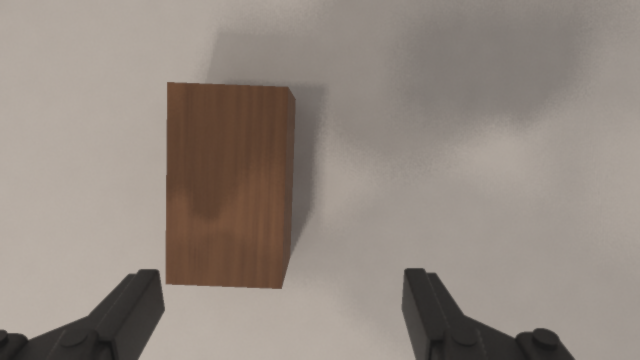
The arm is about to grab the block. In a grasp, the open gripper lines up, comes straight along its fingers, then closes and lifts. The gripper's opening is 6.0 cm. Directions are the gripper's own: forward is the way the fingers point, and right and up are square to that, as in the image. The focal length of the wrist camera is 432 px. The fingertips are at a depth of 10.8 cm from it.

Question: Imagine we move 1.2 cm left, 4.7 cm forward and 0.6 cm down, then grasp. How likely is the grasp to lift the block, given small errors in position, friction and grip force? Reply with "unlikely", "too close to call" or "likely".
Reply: too close to call
